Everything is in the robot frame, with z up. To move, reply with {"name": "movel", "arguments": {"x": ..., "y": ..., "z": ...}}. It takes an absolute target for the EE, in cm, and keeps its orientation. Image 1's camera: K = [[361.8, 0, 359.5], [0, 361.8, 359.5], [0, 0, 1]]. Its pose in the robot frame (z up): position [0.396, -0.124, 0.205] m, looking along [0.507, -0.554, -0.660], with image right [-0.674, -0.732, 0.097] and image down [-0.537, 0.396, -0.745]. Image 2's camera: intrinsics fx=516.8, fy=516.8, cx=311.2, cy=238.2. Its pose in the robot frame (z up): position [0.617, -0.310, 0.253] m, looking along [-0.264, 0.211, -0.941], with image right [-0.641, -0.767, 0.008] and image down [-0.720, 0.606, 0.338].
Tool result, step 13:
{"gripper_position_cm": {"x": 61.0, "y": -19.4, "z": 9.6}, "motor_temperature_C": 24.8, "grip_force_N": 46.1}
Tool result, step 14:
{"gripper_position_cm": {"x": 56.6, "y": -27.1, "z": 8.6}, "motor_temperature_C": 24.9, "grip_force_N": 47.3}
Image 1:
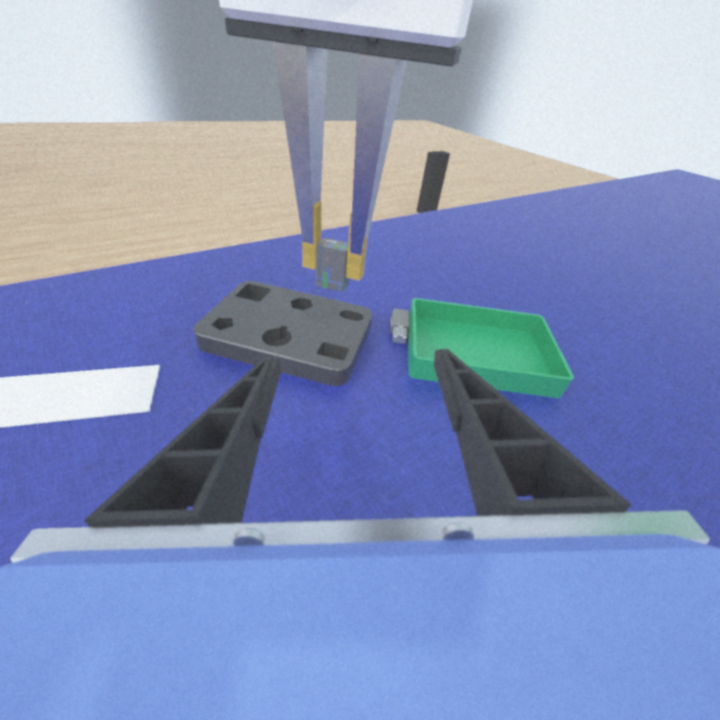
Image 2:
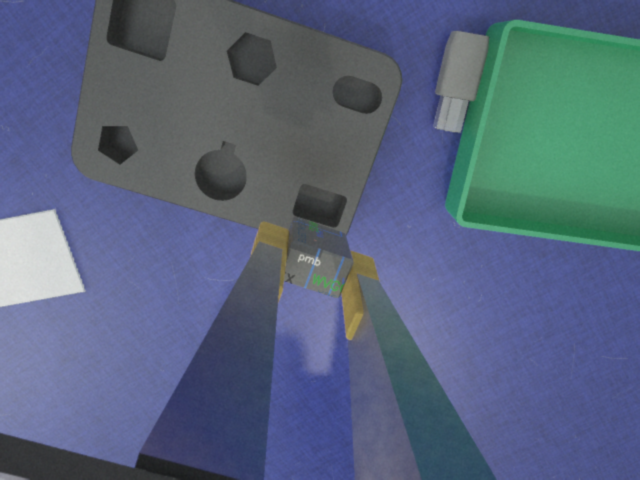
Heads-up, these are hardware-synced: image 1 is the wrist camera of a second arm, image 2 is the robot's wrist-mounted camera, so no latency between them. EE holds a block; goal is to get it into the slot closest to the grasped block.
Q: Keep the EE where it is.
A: {"name": "movel", "arguments": {"x": 56.6, "y": -27.1, "z": 8.6}}
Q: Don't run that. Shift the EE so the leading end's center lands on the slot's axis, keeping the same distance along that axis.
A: {"name": "movel", "arguments": {"x": 56.1, "y": -27.2, "z": 8.6}}
